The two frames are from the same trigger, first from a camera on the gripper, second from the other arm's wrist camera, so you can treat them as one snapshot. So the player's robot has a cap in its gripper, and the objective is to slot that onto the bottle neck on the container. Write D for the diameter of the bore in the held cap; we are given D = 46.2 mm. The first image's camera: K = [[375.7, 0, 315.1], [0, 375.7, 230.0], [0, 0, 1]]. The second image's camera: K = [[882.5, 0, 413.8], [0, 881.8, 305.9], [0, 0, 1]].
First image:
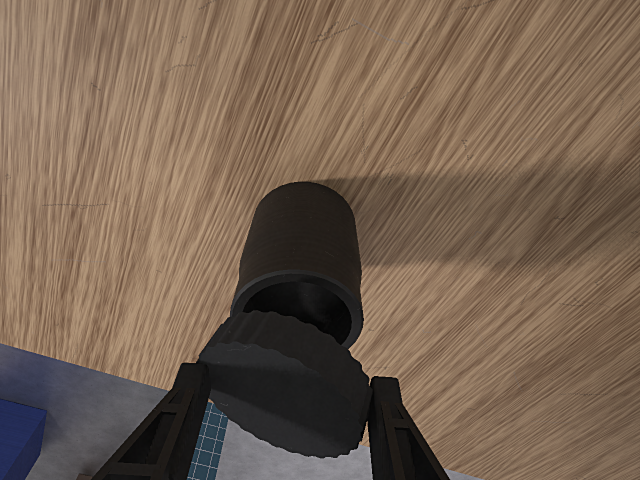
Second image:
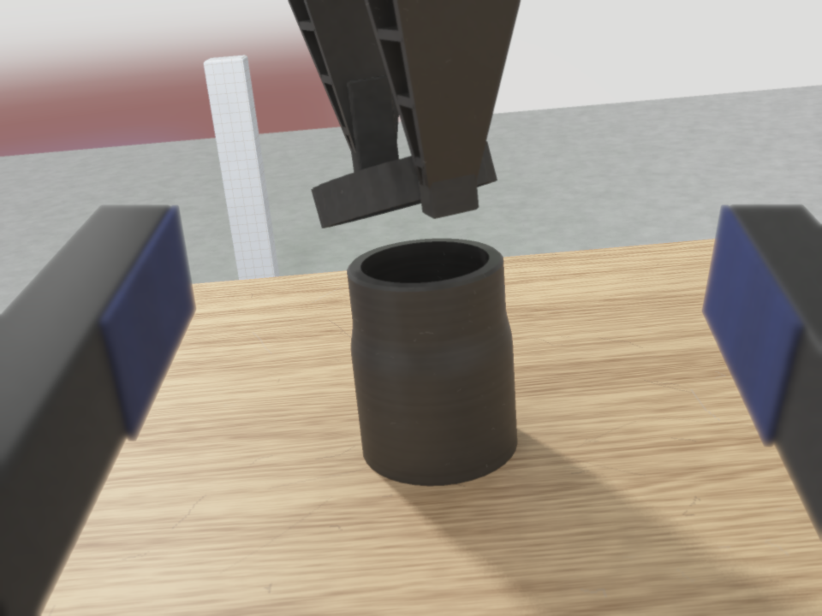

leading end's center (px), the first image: (289, 372)
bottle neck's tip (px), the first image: (296, 323)
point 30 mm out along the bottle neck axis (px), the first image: (290, 407)
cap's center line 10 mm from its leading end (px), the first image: (276, 401)
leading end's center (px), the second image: (409, 204)
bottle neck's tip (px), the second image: (424, 260)
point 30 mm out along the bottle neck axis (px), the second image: (416, 157)
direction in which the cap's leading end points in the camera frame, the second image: [0.26, 0.96, 0.09]
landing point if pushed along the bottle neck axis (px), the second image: (414, 262)
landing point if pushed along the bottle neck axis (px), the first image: (293, 329)
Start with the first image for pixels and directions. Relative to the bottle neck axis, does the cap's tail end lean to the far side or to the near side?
far side
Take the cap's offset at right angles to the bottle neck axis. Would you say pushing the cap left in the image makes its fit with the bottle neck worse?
Yes
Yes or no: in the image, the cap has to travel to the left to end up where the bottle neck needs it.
No
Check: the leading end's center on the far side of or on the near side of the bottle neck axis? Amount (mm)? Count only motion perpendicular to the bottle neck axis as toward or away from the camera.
far side, 3 mm
